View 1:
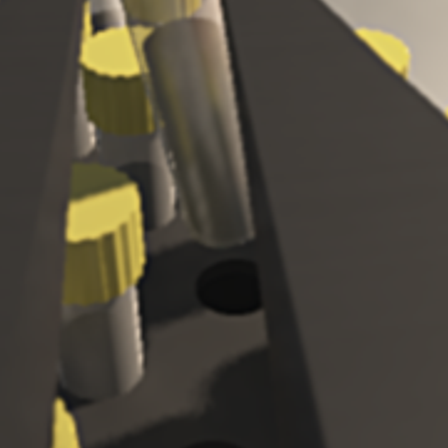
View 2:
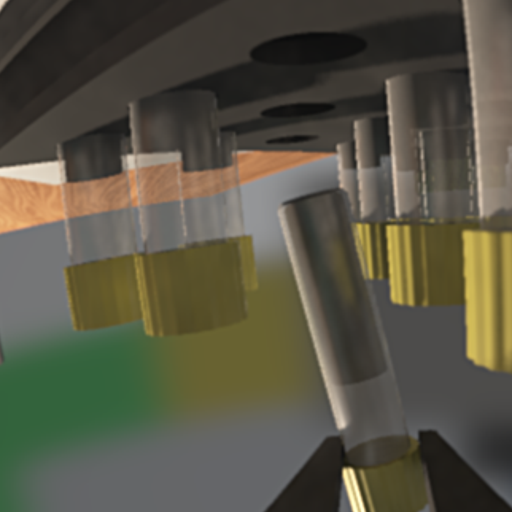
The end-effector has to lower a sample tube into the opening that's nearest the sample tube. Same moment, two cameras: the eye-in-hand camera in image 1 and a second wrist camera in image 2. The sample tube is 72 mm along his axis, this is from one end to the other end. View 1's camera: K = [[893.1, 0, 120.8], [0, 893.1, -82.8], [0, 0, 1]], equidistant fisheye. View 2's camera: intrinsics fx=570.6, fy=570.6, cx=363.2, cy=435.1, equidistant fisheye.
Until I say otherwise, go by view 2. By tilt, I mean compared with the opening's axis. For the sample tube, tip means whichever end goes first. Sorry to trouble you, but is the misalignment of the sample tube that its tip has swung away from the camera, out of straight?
Yes
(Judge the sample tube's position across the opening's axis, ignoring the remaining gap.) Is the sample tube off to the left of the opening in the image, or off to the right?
It's off to the right.
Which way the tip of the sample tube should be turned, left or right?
It should be turned to the right.
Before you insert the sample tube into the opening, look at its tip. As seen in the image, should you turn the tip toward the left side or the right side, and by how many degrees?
The right side, 10 degrees
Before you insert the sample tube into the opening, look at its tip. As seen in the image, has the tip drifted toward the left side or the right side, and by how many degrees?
The left side, 10 degrees
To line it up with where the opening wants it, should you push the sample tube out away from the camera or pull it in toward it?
Push out
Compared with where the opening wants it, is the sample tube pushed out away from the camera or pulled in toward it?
Pulled in
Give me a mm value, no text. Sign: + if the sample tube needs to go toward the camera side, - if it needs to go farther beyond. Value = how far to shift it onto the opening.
-2.0
